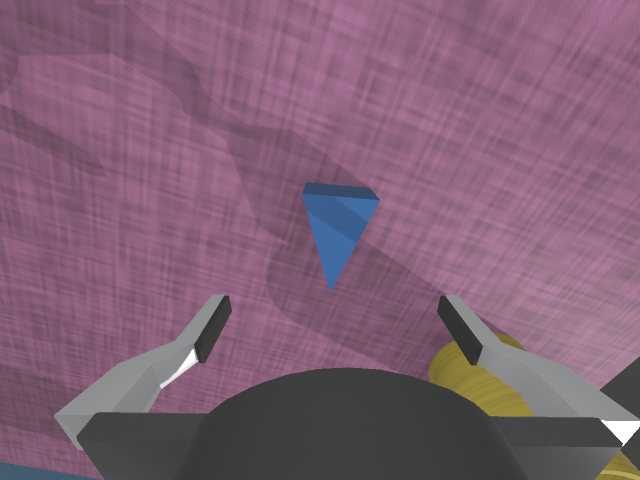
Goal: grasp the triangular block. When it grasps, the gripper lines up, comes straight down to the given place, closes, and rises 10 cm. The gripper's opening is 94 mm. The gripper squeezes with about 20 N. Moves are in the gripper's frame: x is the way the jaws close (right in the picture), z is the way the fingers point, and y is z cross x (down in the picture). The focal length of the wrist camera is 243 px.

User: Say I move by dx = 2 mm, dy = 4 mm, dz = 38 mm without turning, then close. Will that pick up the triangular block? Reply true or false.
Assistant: true
